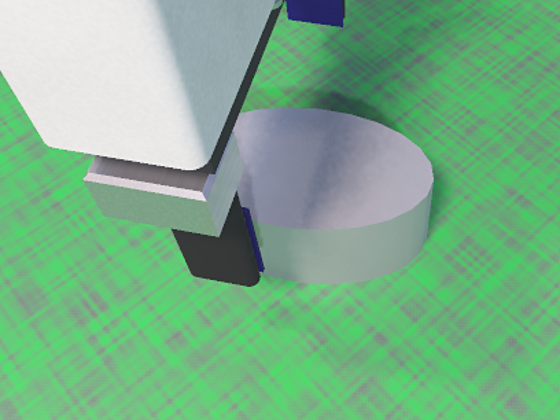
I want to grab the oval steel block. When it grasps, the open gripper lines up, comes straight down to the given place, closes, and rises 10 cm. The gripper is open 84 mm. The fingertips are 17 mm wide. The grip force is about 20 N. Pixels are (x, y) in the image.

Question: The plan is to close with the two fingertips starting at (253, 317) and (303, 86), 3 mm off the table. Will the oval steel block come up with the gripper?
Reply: Yes.
